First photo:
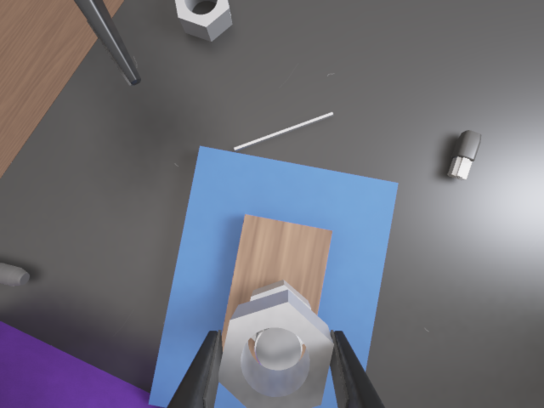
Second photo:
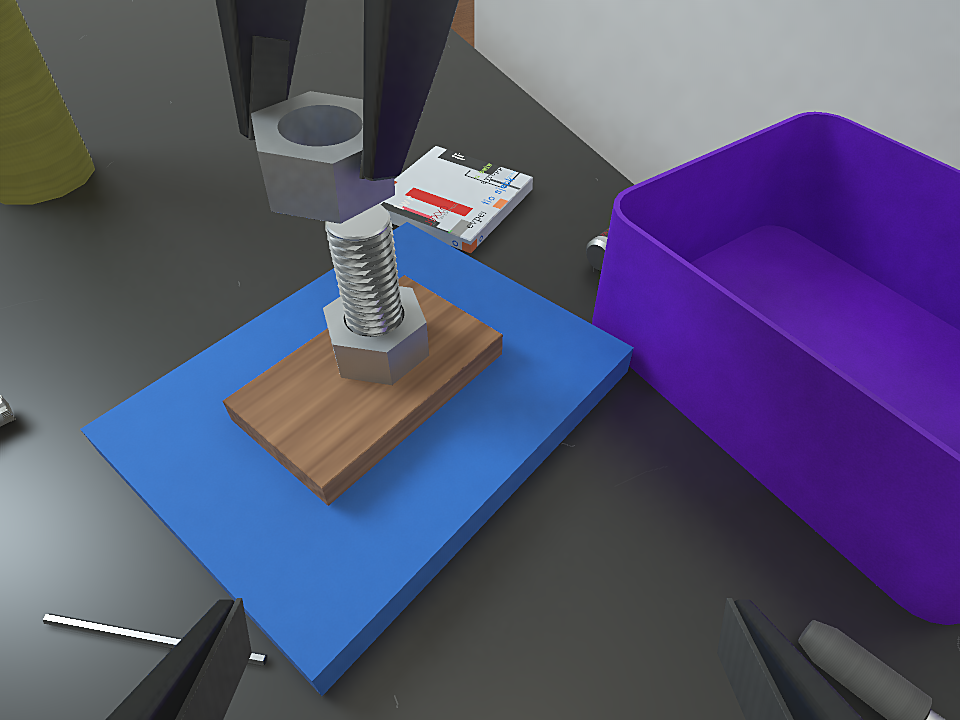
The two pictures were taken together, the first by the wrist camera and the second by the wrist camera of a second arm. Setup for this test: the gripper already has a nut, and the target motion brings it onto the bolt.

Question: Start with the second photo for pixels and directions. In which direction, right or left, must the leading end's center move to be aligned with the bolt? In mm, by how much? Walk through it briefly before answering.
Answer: Leading end at (329, 184), bolt at (357, 218)
Gap along the axis ≈ 20.1 mm
Pushed straight on, it lands at (339, 235)
Its miss has a component of 21.3 px left
Scale that way ≈ 2.89 px/mm
Offset = 21.3 / 2.89 = 7.4 mm
=> 7.4 mm right
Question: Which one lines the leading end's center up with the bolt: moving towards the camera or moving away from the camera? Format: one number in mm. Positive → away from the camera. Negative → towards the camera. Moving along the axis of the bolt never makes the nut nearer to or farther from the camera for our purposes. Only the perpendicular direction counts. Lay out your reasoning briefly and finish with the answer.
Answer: The second photo: leading end at (329, 184), bolt at (357, 218)
The first photo: leading end at (277, 340), bolt at (278, 349)
Let g be the gap along the axis, d the offset away from the second photo's camera, and s the offset to the right in the second photo
s ≈ -7.4 mm
In the second photo it looks 11.6 mm out along the axis: 0.82 g + 0.57 d + 0.01 s = 11.6
In the first photo it looks -0.4 mm across the axis (right is positive): 0.68 d - 0.73 s = -0.4
Solving: g = 20.2 mm, d = -8.5 mm
=> +8.5
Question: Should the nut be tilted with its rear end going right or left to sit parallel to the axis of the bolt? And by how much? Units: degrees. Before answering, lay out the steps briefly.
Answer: Leading end at (329, 184)
20 mm back along its center line: (320, 126)
If it were straight, that would be at (317, 126)
The difference has a component of 3.4 px right
At about 3.4 px/mm, that's 3.4 / 3.4 = 1.0 mm
Its rear end leans asin(1.0 / 20) = 3° that way, so its leading end points left
=> 3° left
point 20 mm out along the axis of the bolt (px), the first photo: (278, 367)
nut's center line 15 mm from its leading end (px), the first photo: (275, 355)
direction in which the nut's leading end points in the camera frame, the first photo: [0.04, 0.01, 1.00]
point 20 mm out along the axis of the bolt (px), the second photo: (349, 168)
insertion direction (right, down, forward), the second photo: [-0.01, 0.67, 0.75]
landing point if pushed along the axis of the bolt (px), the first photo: (277, 325)
